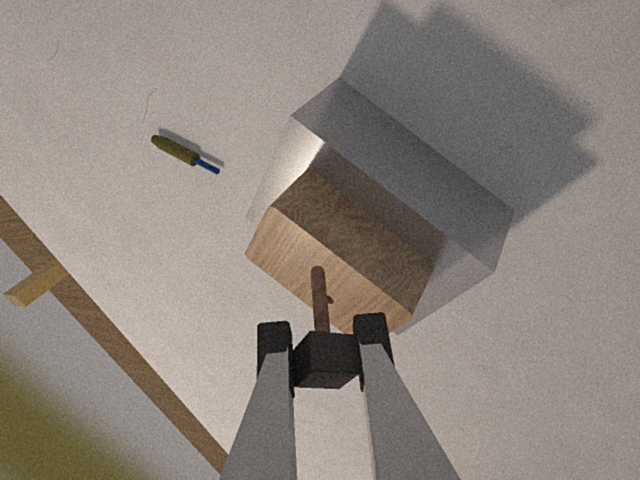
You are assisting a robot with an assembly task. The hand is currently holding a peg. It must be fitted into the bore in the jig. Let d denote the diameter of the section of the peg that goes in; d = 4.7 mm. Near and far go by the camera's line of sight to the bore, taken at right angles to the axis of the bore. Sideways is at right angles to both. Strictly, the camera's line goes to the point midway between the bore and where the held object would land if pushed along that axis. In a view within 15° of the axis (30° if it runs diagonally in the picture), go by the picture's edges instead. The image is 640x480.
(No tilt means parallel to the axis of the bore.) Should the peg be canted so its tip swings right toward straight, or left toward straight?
Right
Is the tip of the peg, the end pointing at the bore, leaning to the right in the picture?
No
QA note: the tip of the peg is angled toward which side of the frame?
Left
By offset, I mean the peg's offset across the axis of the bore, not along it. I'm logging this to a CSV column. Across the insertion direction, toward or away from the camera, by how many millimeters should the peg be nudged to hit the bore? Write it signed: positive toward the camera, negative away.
-32.2
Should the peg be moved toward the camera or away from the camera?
away from the camera
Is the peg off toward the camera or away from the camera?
toward the camera
